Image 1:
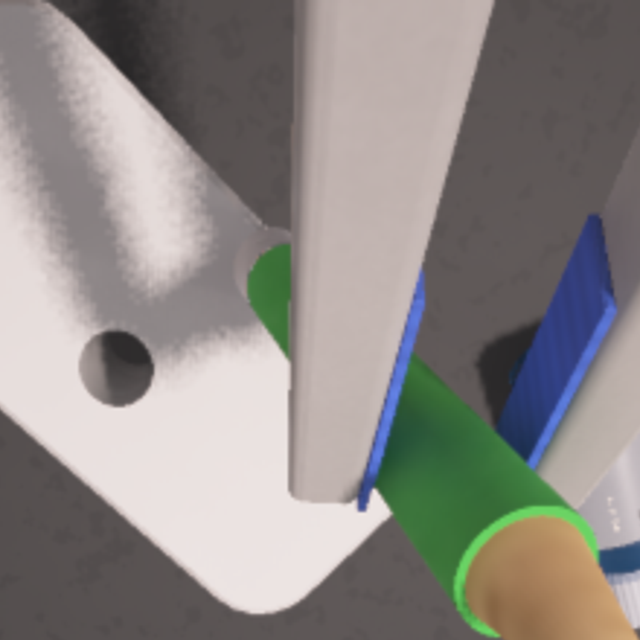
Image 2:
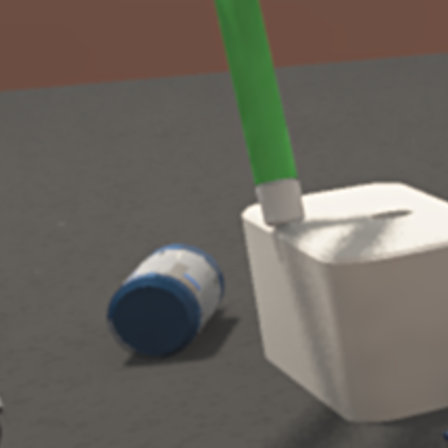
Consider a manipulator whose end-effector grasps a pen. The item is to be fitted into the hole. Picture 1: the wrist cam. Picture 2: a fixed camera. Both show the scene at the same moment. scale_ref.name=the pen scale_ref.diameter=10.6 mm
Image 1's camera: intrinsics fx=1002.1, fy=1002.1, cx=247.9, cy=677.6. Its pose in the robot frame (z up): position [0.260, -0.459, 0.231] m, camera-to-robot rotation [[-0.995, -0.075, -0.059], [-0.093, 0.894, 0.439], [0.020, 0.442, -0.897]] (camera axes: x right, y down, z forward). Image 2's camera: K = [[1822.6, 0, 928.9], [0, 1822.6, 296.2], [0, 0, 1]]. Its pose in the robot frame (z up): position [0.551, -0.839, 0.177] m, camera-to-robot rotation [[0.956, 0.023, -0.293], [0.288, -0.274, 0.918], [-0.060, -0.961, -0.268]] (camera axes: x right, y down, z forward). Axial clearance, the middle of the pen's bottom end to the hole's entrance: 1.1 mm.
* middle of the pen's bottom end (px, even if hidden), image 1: x=269, y=265
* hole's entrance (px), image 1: x=116, y=369
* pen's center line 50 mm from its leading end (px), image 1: x=369, y=385
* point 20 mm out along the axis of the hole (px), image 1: x=101, y=394
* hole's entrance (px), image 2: x=392, y=214
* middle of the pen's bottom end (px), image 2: x=285, y=223
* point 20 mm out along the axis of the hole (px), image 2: x=381, y=139
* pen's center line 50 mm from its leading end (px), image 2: x=243, y=32
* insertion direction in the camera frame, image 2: [0.06, 0.96, 0.27]
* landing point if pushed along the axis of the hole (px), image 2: x=286, y=228
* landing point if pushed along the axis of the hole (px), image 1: x=269, y=265
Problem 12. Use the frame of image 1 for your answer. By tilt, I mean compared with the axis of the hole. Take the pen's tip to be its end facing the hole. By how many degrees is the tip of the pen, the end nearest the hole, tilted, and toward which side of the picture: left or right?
10° to the left
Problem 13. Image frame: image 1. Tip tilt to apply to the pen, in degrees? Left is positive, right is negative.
-10°
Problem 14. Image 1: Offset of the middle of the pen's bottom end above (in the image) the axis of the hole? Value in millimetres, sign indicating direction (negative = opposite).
14.2
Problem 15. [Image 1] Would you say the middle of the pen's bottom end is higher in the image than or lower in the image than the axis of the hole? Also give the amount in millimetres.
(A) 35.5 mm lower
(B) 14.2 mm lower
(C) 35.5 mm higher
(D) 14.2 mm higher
D
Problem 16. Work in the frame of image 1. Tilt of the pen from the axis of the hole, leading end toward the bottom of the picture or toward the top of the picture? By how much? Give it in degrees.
up, 9°
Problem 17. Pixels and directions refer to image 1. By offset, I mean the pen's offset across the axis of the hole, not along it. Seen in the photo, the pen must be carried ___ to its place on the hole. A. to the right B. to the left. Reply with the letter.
B
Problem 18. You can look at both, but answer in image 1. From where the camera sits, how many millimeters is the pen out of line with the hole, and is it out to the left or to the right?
22.5 mm, to the right
